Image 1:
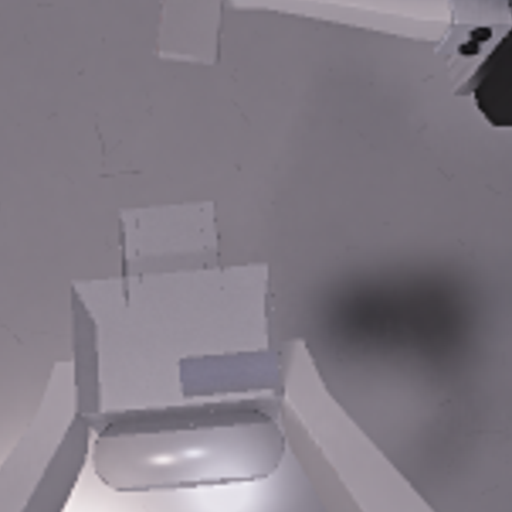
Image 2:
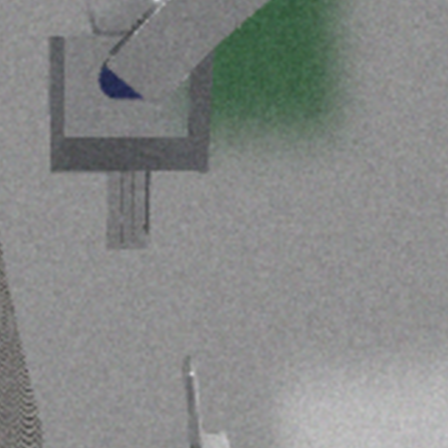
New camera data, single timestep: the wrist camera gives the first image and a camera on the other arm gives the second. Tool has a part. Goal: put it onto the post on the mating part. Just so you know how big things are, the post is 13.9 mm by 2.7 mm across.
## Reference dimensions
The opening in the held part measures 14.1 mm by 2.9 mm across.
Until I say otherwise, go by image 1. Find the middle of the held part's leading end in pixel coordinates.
(168, 213)
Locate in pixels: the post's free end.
(186, 60)
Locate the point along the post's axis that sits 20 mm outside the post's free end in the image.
(176, 146)
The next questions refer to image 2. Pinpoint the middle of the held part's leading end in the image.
(127, 235)
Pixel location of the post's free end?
(188, 364)
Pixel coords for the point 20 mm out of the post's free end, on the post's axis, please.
(178, 279)
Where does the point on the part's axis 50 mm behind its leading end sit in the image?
(131, 5)
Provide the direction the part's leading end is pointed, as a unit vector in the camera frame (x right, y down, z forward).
[-0.05, 0.88, 0.48]
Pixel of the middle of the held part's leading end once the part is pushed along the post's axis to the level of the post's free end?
(144, 368)
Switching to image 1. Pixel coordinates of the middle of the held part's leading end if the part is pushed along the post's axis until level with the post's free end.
(183, 80)
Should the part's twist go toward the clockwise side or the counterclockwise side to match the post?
clockwise
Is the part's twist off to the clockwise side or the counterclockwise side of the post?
counterclockwise
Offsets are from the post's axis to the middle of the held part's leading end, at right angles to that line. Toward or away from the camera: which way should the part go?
Toward the camera
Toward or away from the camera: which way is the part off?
Away from the camera
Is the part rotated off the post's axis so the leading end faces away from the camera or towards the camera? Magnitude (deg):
Away, 8°
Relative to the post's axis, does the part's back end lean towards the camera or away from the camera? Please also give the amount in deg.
Towards, 8°
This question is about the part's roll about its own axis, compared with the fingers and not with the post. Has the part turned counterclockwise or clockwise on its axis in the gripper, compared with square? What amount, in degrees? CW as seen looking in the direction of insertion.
0°
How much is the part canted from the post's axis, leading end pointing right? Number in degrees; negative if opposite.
-10
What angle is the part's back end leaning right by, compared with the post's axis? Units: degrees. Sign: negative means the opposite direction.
10
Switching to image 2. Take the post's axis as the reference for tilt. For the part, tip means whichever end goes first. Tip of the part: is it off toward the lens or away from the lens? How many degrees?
Away from the lens, 11°
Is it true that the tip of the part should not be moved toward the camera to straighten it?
No
